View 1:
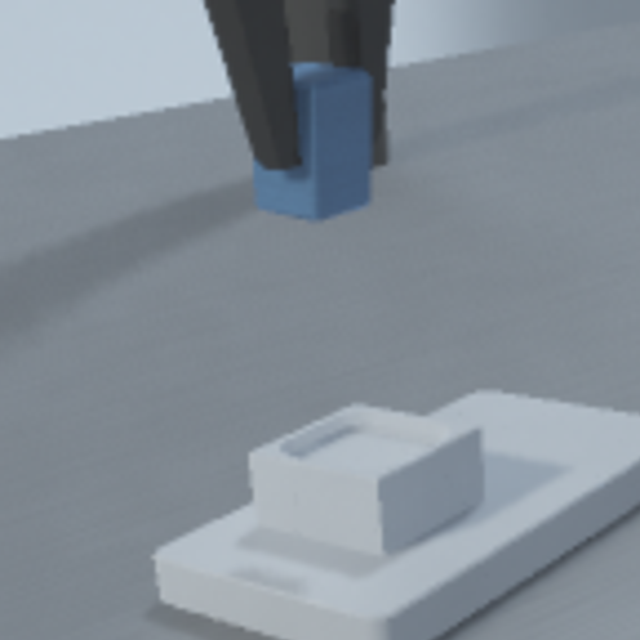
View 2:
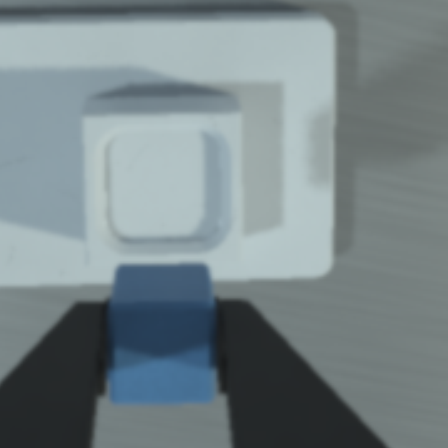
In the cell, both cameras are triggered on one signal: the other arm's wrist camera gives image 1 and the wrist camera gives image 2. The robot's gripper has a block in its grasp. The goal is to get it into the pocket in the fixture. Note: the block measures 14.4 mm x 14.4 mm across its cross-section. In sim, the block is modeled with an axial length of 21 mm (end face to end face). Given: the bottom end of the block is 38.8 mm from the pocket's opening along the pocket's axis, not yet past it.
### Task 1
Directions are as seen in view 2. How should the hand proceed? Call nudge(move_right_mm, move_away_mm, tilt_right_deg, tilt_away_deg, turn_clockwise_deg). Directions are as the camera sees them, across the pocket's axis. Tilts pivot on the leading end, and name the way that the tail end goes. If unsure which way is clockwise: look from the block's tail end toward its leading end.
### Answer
nudge(0.1, -6.8, 0, 5, -1)
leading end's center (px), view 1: (313, 208)
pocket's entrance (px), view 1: (365, 438)
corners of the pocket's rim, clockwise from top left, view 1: (278, 448), (357, 411), (451, 429), (373, 468)
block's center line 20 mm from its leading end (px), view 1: (310, 80)
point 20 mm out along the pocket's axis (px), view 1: (354, 325)
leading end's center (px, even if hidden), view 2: (162, 307)
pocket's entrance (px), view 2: (163, 190)
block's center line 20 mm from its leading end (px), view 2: (162, 352)
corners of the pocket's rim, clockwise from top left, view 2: (102, 134), (221, 131), (222, 244), (105, 247)
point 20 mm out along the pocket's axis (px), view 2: (163, 225)
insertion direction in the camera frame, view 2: [-0.07, -0.22, 0.97]
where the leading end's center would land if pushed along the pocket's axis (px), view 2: (162, 225)
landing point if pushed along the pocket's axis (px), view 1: (336, 432)
